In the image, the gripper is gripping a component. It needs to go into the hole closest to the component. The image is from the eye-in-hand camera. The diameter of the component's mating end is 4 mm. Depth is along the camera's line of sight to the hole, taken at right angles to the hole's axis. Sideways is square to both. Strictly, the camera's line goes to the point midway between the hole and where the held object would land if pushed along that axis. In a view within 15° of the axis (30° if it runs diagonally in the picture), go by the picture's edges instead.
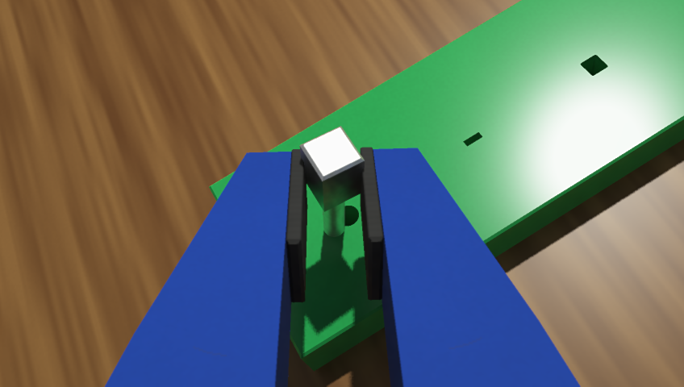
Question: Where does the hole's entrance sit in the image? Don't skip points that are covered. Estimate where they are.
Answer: [347, 215]
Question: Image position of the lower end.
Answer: [334, 227]
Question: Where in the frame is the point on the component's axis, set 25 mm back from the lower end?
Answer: [332, 159]
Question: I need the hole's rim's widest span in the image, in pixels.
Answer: 23 px
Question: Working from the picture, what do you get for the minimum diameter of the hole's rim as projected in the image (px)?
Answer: 20 px
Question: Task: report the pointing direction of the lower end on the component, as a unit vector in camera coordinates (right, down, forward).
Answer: [0.00, 0.48, 0.88]
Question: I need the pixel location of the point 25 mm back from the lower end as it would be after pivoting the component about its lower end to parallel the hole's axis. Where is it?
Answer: [300, 163]
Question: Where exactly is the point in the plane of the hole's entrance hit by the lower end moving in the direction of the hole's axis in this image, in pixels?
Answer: [334, 228]
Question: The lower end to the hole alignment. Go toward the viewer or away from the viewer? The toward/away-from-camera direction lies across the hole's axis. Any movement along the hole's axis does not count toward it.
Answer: away
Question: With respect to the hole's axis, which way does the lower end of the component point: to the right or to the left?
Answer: left
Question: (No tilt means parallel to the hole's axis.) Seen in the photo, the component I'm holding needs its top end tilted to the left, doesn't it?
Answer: Yes
